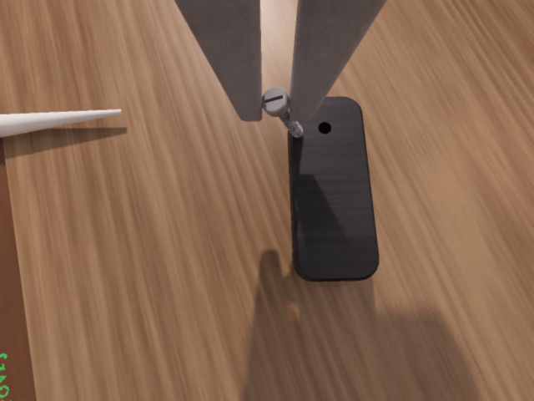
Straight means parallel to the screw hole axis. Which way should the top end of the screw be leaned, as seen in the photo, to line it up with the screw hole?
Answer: Right
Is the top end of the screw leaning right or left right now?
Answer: Left
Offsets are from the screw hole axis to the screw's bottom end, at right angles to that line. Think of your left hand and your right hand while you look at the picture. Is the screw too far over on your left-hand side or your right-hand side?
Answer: It's too far over on the left-hand side.
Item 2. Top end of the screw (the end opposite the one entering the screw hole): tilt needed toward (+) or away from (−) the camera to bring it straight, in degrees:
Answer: -9°
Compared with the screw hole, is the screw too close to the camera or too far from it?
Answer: Too close
